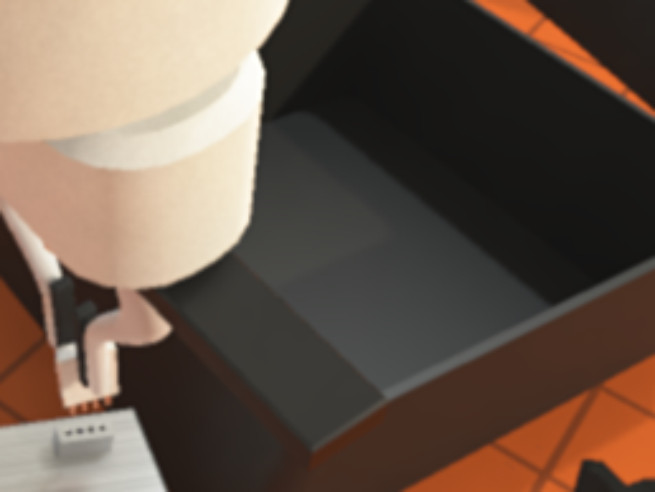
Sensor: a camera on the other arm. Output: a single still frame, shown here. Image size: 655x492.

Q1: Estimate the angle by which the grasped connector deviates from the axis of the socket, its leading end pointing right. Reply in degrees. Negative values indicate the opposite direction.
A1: 9
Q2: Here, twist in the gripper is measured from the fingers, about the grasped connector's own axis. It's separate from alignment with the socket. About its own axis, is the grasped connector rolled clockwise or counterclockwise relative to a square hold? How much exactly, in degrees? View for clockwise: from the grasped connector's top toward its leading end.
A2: clockwise, 19°
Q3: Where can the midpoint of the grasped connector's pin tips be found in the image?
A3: [90, 407]
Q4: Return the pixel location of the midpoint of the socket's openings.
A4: [85, 430]
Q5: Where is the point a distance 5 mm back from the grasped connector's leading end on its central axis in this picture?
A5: [89, 395]
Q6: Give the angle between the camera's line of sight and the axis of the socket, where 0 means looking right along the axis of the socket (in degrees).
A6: 37°
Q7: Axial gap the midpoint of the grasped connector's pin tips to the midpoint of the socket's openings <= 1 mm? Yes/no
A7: no
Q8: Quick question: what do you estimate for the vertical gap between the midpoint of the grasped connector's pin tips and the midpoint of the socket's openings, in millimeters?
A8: 7.9 mm
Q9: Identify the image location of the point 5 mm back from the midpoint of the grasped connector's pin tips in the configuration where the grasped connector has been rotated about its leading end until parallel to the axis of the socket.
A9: [93, 393]
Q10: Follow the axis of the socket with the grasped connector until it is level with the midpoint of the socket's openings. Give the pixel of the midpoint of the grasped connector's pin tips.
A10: [84, 429]
